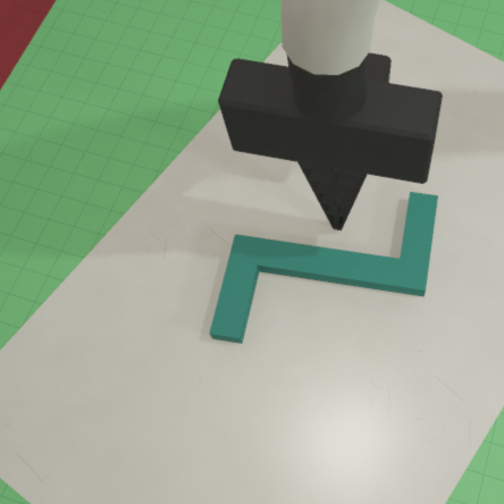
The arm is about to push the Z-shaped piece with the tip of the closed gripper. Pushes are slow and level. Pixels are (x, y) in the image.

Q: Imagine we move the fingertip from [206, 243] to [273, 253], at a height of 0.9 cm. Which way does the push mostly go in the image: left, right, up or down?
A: right

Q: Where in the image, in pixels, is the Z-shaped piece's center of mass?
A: [328, 265]

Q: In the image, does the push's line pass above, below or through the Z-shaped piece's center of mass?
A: Through it

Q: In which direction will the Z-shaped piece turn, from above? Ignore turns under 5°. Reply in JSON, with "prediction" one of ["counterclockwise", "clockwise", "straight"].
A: {"prediction": "straight"}
